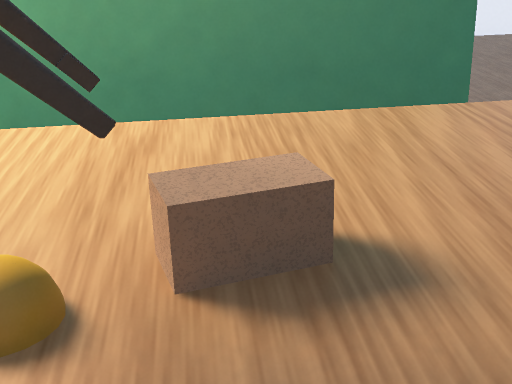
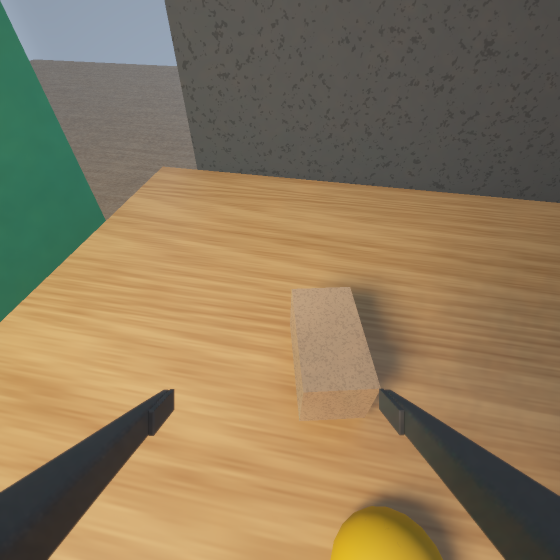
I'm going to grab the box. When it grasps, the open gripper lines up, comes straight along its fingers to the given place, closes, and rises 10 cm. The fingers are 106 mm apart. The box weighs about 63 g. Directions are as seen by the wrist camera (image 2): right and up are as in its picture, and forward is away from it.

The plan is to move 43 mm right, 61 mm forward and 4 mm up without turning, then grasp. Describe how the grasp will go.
It's held firmly, and lifts cleanly.

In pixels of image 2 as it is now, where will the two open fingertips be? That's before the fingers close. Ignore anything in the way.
[264, 360] and [410, 360]

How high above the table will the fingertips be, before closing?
50 mm

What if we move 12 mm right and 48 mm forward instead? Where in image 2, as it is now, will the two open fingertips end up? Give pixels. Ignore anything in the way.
[217, 371] and [373, 370]

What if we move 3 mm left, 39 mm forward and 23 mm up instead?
[191, 339] and [353, 339]

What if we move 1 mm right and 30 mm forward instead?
[193, 379] and [364, 379]

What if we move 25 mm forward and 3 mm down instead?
[189, 388] and [365, 387]

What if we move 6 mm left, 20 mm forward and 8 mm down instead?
[177, 399] and [357, 398]

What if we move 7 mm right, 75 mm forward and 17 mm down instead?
[218, 382] and [355, 381]

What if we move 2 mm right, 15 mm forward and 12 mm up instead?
[187, 367] and [373, 366]

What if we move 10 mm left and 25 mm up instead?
[156, 350] and [360, 350]
